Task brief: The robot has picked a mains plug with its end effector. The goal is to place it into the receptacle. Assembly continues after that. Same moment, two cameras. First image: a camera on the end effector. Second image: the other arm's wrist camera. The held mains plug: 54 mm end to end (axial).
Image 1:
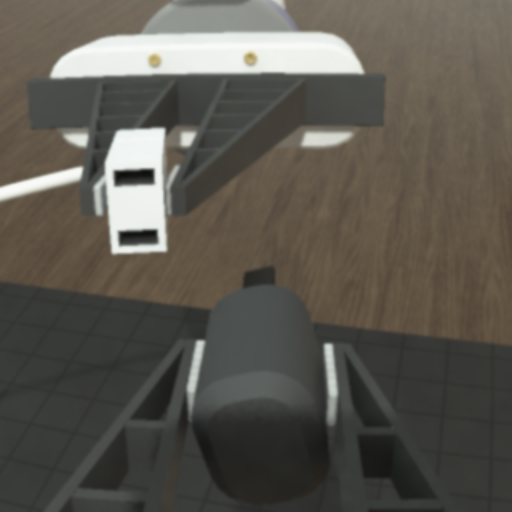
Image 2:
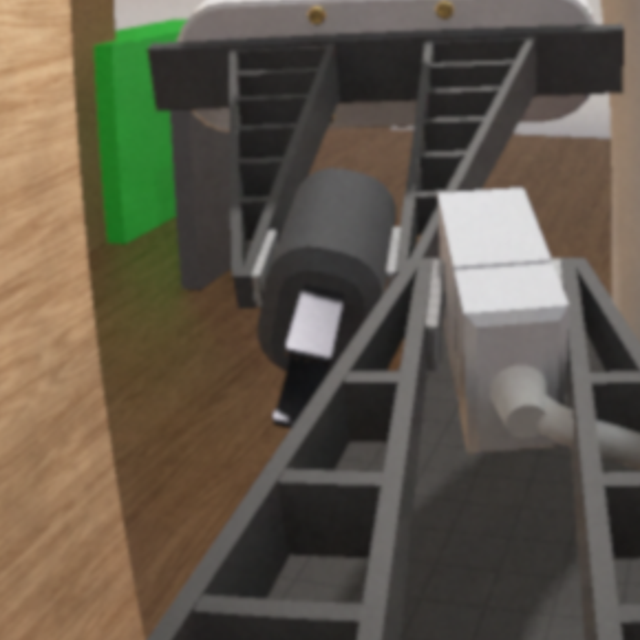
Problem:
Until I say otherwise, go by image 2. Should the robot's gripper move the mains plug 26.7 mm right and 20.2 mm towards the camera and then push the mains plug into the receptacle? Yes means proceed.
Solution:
No. Tilt the mains plug's tail end 7 deg left, pivoting on its tip. Roll it 15 deg clockwise, as seen from its tail end. Then make that move, and guide it straight in.
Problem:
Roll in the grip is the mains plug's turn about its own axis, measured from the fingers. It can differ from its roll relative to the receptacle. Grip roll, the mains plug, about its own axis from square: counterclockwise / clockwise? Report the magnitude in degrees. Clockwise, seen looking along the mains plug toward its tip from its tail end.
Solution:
Counterclockwise, 16 deg
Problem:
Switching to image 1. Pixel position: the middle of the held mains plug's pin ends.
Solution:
(267, 297)
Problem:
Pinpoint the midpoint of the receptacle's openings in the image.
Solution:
(136, 207)
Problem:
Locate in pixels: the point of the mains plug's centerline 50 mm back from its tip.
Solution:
(261, 436)
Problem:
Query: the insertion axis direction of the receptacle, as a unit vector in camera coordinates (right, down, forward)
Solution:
[-0.09, -0.39, 0.92]
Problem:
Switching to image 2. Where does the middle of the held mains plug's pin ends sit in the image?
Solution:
(300, 393)
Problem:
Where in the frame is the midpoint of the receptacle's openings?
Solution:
(481, 255)
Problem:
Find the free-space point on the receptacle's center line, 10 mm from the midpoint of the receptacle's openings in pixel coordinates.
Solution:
(472, 222)
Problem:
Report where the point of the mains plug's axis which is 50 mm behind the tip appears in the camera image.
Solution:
(339, 234)
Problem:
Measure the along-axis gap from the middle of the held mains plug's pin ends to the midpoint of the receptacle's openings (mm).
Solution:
0.7 mm
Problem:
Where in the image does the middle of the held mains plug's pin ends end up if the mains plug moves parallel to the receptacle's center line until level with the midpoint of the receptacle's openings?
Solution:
(300, 396)
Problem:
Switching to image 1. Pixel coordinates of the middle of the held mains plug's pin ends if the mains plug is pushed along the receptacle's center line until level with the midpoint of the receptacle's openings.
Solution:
(267, 296)
